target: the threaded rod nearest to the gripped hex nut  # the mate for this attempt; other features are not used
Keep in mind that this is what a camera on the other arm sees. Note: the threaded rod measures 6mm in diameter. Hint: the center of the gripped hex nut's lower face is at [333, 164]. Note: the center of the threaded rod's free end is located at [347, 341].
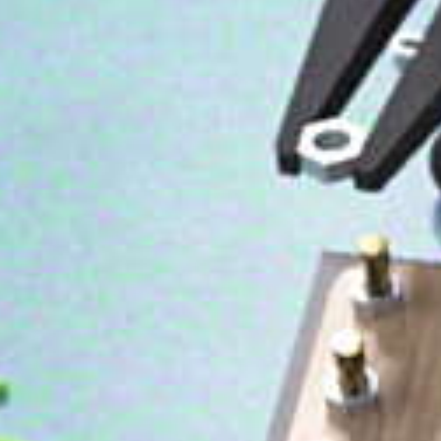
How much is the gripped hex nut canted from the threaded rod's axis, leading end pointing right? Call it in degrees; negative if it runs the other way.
0.0
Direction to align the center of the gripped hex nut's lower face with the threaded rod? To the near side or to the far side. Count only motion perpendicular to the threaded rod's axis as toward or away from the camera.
near side
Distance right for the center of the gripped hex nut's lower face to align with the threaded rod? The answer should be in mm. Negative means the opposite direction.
-0.5
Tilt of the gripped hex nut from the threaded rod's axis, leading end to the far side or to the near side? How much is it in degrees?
0.0°
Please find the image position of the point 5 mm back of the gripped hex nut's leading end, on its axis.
[331, 141]
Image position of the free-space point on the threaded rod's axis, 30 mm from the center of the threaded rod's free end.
[336, 221]
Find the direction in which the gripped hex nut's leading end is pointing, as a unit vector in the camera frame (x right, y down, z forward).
[0.06, 0.64, 0.77]
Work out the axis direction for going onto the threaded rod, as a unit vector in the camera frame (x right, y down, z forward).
[0.06, 0.64, 0.77]
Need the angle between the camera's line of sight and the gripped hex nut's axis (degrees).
49.8°
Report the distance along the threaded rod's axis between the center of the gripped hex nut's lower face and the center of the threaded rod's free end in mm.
38.6 mm
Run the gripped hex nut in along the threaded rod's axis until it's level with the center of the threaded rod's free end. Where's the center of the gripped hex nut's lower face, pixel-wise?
[348, 323]
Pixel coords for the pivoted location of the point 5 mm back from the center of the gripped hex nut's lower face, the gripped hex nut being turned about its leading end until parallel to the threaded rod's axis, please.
[331, 141]
